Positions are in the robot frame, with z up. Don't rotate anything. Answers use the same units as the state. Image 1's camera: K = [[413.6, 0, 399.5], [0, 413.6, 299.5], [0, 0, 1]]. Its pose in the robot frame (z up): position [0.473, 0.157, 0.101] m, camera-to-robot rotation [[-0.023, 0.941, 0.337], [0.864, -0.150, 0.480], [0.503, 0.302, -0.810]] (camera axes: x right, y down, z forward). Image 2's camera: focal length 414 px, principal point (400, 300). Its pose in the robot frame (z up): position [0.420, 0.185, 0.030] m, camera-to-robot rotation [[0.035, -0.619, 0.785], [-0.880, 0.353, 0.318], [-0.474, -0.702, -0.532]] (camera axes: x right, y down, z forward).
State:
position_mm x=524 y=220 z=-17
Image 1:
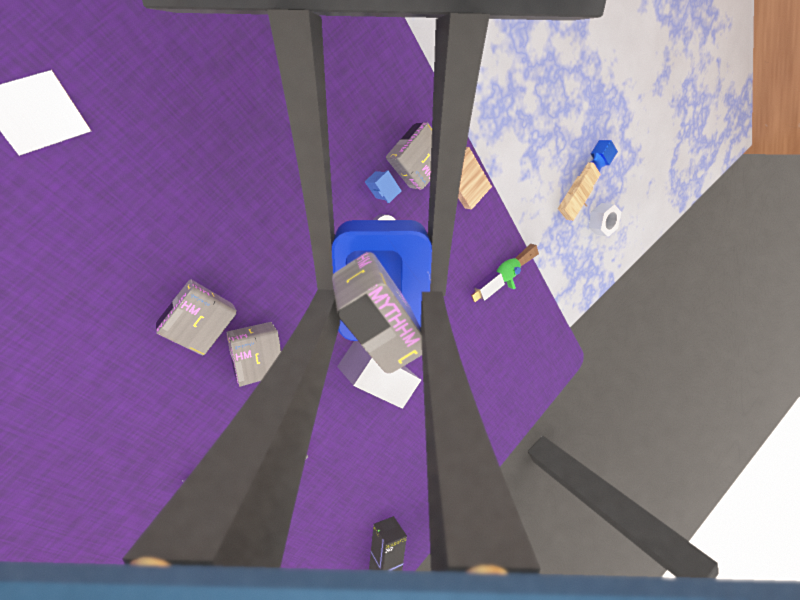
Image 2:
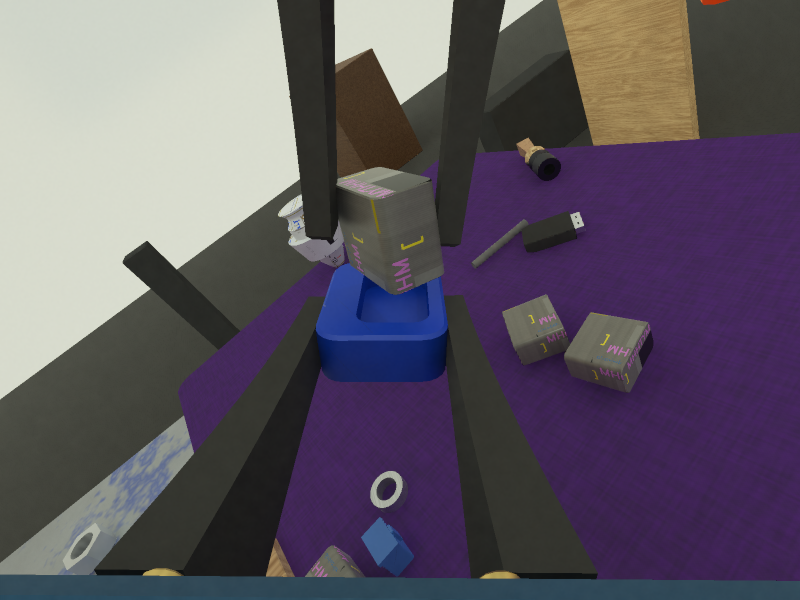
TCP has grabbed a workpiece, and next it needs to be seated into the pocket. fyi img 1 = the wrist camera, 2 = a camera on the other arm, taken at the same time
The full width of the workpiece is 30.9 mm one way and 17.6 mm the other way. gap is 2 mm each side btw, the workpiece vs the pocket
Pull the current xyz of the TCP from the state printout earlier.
x=524 y=220 z=-17
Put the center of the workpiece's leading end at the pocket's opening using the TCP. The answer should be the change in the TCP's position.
x=3 y=6 z=-10
